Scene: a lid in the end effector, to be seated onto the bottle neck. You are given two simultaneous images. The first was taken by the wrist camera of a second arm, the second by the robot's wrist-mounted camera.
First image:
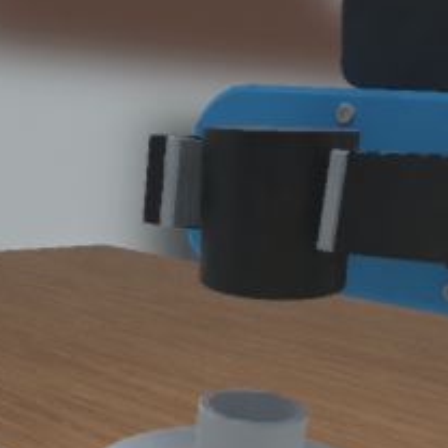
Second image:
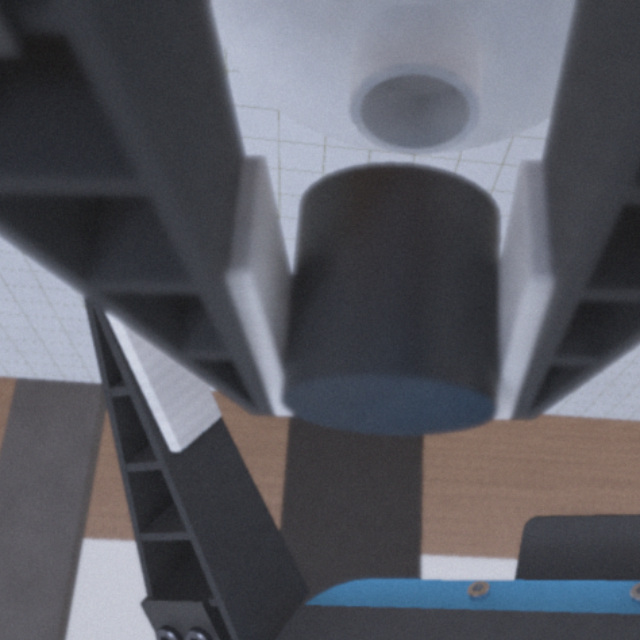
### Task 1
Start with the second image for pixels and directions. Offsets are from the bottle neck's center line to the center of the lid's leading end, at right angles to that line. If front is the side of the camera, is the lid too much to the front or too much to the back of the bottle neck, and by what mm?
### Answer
Too much to the front, 5.3 mm.
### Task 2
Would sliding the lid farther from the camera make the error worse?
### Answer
No
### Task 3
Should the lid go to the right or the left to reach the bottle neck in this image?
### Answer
The right
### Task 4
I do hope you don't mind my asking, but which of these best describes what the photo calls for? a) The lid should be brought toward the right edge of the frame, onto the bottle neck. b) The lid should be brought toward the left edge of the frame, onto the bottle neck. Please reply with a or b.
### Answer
a
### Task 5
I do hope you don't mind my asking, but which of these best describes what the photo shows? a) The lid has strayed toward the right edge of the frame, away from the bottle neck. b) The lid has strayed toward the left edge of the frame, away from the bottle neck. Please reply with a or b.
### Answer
b
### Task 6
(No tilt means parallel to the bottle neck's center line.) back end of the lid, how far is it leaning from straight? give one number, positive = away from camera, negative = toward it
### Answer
+5°
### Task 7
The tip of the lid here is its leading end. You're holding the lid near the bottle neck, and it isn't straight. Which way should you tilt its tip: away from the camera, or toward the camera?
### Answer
away
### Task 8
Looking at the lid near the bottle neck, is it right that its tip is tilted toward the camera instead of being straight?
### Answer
Yes
